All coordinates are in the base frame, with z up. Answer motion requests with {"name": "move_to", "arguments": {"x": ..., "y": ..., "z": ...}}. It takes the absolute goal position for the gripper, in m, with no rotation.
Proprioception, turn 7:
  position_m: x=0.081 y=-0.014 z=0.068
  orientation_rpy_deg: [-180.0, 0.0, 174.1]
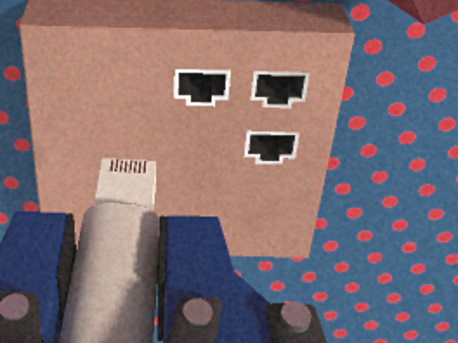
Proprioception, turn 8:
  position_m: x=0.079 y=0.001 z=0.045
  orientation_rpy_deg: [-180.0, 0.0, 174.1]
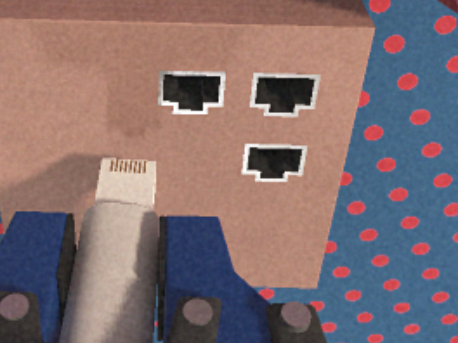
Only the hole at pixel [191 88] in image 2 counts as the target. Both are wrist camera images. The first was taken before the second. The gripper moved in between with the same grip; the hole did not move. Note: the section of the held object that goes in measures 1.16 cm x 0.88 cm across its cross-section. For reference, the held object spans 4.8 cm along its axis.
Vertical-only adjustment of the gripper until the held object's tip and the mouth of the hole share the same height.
{"name": "move_to", "arguments": {"x": 0.079, "y": 0.001, "z": 0.037}}
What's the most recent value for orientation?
[-180.0, 0.0, 174.1]
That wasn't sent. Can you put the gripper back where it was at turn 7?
{"name": "move_to", "arguments": {"x": 0.081, "y": -0.014, "z": 0.068}}
